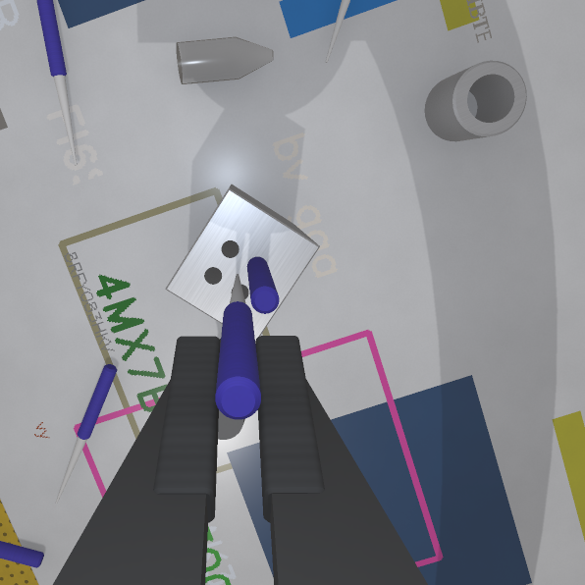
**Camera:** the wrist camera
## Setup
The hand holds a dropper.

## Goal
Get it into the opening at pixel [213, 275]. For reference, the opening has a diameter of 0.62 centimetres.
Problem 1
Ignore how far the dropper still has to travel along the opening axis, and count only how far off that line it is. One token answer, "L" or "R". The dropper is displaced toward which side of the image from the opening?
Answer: R

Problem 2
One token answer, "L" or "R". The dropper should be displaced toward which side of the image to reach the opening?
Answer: L

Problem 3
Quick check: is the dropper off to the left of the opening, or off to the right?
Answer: It's off to the right.
